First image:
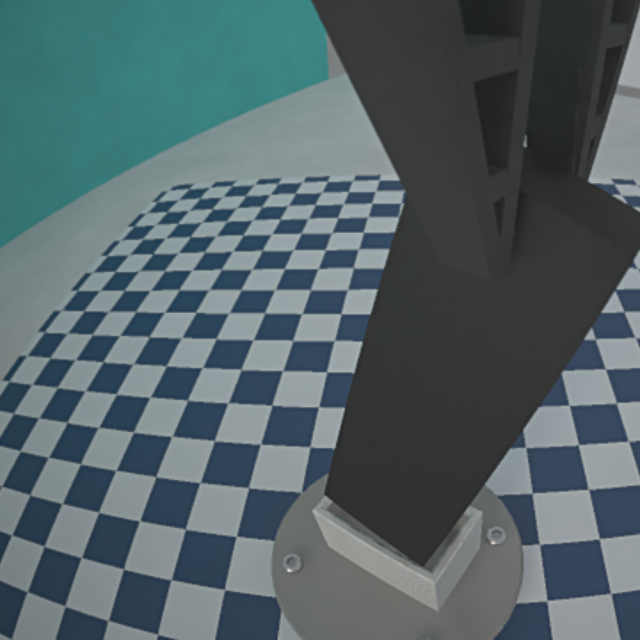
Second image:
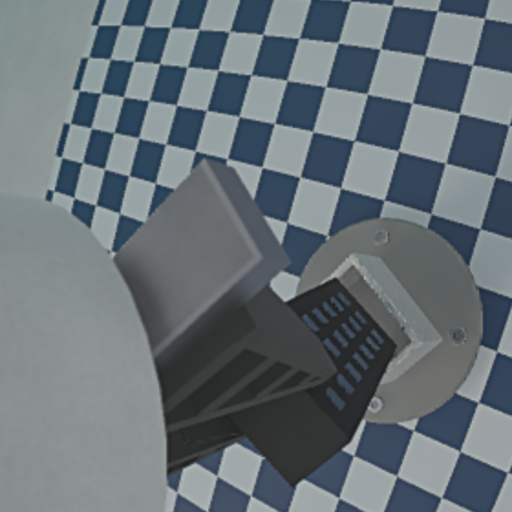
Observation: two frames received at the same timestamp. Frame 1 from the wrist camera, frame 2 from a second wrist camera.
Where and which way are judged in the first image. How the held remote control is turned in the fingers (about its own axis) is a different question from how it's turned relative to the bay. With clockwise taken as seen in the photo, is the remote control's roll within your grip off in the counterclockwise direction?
Yes

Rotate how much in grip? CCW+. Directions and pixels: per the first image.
-4°

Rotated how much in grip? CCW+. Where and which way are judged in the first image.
+4°

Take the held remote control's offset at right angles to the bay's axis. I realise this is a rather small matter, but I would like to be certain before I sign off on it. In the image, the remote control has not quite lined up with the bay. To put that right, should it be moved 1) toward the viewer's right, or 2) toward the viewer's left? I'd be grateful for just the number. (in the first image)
1

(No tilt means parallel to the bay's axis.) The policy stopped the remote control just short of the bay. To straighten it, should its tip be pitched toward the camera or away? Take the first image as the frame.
Its tip should be pitched toward the camera.

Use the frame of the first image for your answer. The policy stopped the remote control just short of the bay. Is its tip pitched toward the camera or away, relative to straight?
Its tip is pitched away from the camera.

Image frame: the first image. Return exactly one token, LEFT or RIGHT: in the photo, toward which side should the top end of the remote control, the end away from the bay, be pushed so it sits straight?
LEFT

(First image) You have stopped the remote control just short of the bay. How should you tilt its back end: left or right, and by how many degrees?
Left, 17°

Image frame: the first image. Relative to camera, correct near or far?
Far
